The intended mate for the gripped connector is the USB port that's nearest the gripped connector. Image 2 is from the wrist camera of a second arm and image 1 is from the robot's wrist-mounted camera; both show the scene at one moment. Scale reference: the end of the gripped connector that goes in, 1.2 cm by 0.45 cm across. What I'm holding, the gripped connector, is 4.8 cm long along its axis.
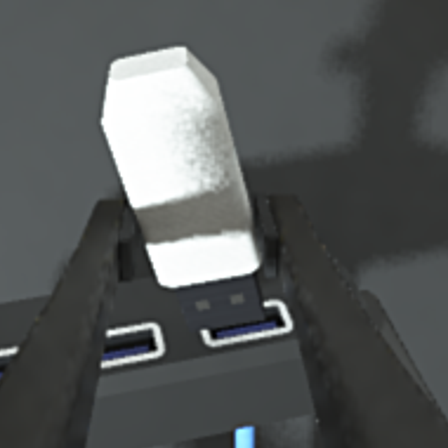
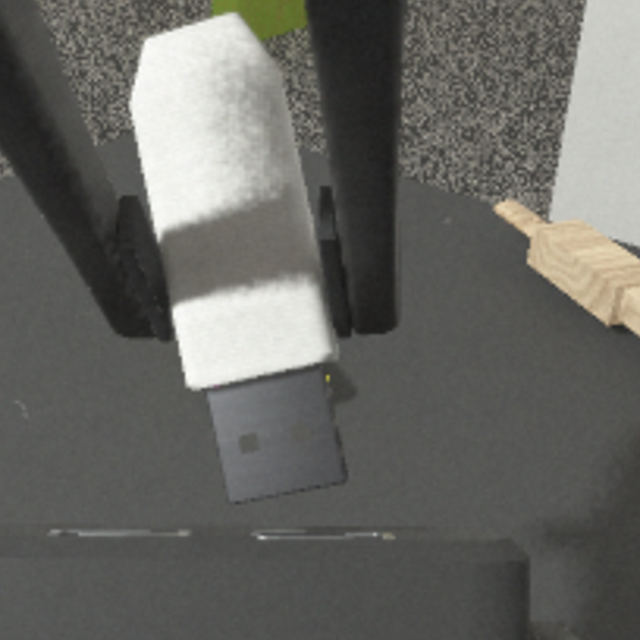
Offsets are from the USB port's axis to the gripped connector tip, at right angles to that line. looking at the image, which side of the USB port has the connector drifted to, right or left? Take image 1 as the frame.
left

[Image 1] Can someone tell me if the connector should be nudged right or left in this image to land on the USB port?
It should be nudged right.

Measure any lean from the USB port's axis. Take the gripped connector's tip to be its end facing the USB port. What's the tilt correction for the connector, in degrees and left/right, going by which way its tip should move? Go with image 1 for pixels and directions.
12° left

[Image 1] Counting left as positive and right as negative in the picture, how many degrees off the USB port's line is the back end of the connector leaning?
12°

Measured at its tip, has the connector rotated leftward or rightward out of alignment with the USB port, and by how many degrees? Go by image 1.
Rightward, 12°

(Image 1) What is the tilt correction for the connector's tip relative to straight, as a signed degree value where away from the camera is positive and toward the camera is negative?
-3°

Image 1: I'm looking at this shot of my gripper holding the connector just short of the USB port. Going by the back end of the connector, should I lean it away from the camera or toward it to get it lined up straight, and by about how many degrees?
Away from the camera, 3°

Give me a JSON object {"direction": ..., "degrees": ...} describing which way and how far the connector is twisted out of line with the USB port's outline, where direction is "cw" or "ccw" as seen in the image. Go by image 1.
{"direction": "cw", "degrees": 12}

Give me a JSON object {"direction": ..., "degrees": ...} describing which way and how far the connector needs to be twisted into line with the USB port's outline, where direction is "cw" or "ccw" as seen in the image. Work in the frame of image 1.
{"direction": "ccw", "degrees": 12}

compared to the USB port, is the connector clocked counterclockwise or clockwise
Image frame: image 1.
clockwise

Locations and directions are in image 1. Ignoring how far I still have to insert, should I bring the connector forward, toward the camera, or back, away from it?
I should bring it back.

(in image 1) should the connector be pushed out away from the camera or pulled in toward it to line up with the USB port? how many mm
pushed out away from the camera, 2.7 mm
